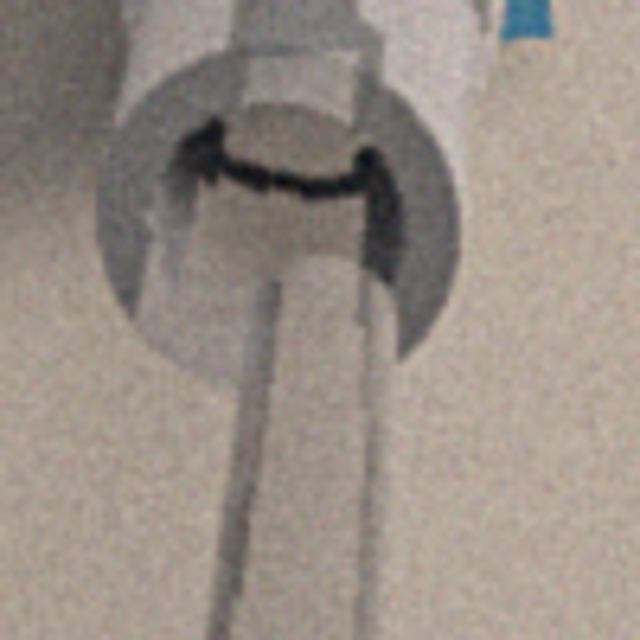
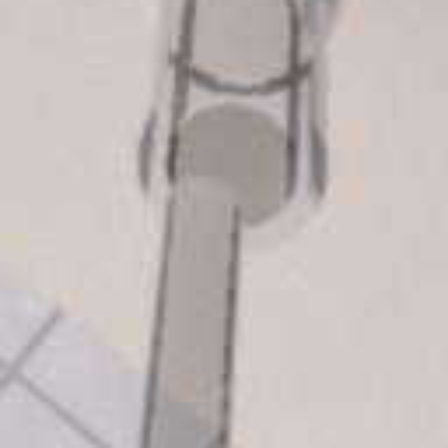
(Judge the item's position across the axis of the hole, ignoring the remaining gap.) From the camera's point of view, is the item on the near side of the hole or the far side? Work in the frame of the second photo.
The near side.
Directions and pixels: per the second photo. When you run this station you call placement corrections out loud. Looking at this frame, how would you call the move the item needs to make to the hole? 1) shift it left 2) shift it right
2
